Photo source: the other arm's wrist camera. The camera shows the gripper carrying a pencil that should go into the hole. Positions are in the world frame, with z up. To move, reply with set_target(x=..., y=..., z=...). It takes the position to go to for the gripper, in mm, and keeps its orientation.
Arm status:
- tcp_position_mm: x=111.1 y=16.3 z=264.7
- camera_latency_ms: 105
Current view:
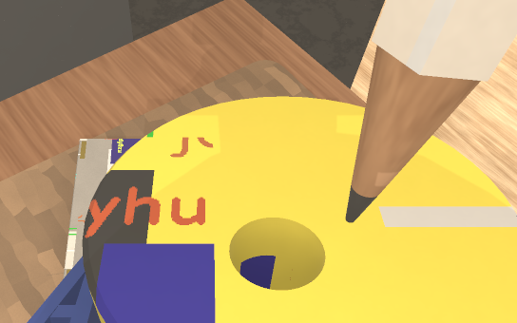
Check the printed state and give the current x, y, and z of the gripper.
x=111.1 y=16.3 z=264.7
